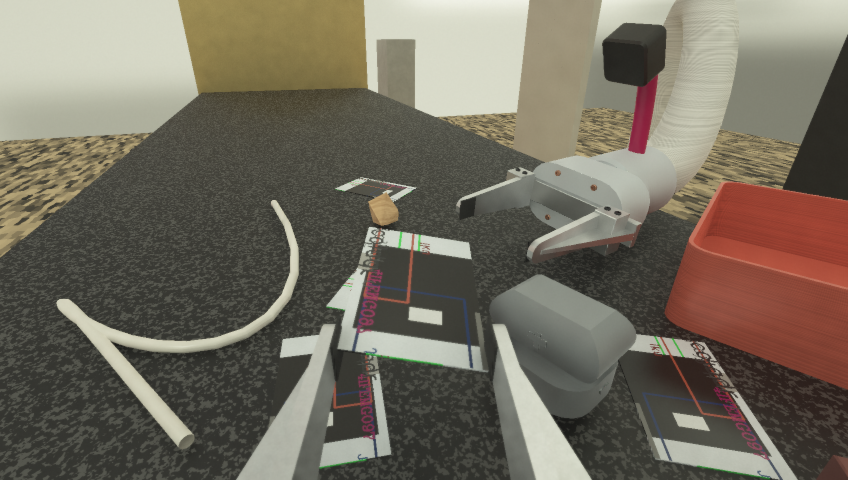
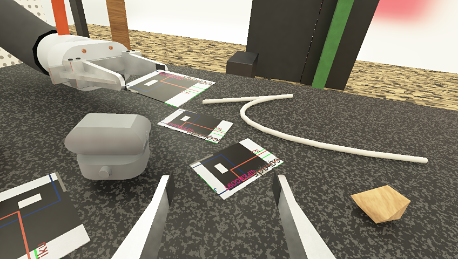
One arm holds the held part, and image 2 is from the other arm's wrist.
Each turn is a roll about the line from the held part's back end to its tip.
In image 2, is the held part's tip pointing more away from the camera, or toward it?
toward
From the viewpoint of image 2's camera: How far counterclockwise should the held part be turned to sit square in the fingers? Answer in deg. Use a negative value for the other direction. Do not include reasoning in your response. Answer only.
-9
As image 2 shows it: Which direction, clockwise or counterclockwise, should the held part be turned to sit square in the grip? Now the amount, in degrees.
9° clockwise
